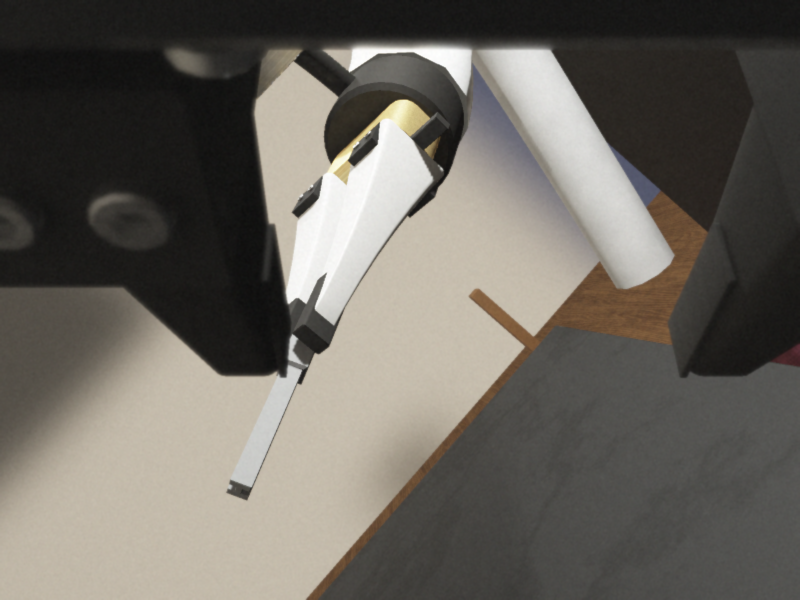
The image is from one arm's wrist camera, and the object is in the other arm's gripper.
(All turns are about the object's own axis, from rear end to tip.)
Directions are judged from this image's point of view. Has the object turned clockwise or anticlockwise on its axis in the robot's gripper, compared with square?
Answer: Anticlockwise
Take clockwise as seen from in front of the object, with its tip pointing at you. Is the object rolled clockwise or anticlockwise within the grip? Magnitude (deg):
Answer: Anticlockwise, 25 deg
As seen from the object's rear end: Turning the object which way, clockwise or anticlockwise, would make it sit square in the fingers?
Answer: Anticlockwise
